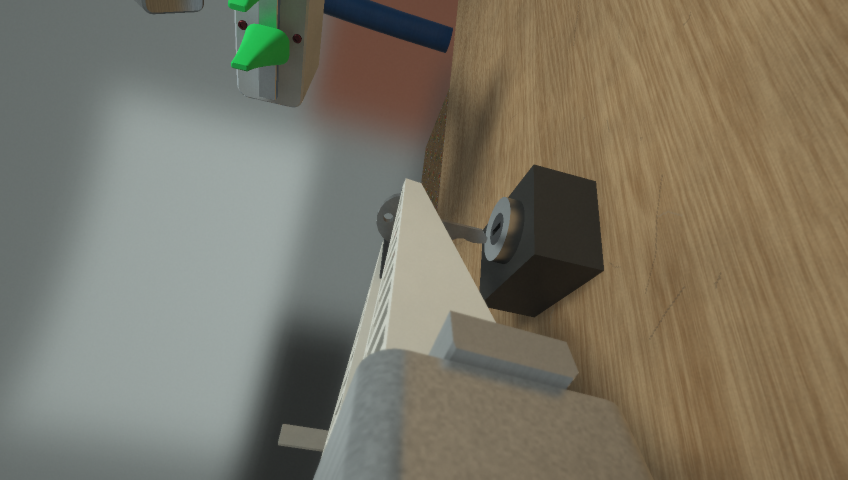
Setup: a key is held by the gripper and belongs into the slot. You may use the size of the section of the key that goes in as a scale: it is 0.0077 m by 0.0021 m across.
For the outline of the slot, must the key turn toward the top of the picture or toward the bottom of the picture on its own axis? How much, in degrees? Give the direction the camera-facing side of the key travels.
35° down
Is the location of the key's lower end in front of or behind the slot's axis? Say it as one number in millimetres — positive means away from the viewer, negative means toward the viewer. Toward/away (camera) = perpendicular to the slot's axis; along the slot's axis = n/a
3
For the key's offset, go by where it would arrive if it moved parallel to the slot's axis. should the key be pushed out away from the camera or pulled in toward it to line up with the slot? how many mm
pulled in toward the camera, 3 mm
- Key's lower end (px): (486, 239)
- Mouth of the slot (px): (496, 228)
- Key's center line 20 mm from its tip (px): (440, 228)
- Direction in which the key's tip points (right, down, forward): [0.96, 0.22, 0.18]
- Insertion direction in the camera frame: [0.96, 0.22, 0.17]
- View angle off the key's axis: 72°
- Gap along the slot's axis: 2 mm
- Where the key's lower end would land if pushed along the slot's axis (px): (491, 240)
